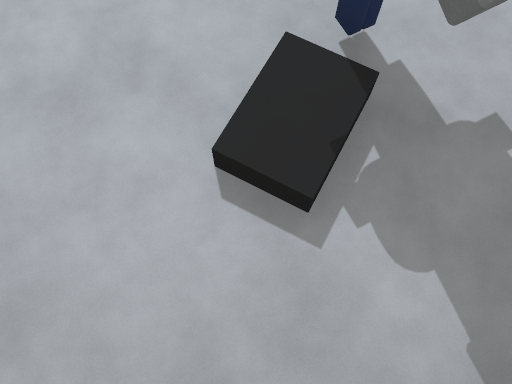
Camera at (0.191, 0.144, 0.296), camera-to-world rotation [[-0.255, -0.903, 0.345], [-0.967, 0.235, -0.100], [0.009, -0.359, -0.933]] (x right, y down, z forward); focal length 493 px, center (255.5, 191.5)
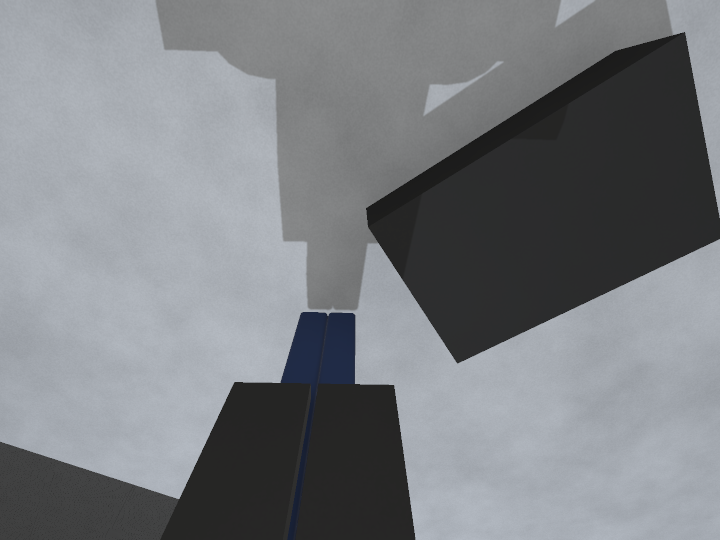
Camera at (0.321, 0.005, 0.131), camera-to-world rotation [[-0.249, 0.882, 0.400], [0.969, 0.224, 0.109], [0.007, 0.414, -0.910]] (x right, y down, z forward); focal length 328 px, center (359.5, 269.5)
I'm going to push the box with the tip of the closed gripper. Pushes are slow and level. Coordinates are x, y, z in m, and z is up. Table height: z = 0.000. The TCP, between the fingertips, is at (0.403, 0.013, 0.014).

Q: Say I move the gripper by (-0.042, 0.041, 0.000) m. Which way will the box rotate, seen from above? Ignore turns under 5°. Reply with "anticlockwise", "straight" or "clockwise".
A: straight
